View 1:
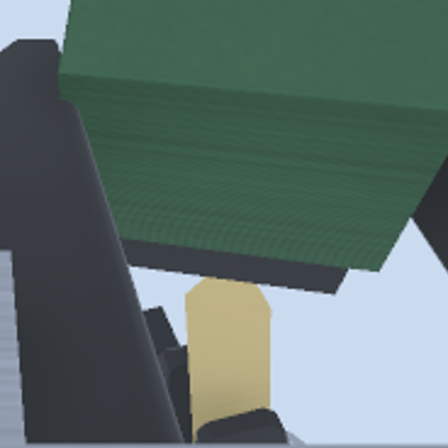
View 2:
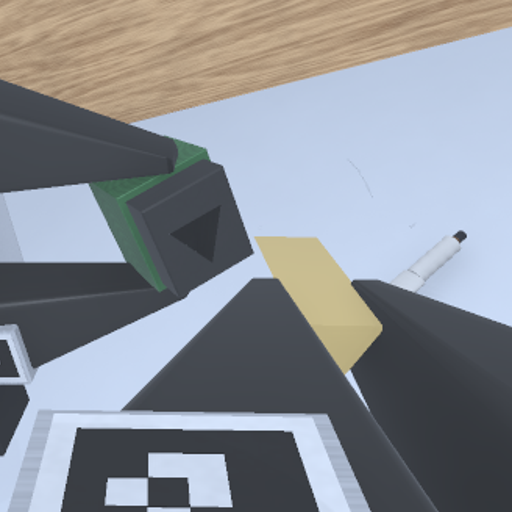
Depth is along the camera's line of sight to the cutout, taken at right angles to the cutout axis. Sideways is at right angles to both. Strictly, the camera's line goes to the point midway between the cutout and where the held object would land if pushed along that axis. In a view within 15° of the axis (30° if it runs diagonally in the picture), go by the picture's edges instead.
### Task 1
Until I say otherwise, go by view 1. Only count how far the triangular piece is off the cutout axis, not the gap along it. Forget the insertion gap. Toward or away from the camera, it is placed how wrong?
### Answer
Too far away from the camera

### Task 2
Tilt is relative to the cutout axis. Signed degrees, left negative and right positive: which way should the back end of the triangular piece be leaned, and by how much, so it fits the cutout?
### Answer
-9.7°

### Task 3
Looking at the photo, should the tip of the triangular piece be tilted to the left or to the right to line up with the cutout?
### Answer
To the right.

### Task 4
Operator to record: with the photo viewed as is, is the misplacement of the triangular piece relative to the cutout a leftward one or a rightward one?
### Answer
Rightward

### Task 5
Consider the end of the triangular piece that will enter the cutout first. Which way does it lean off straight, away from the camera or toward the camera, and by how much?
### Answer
Away from the camera, 19.1°
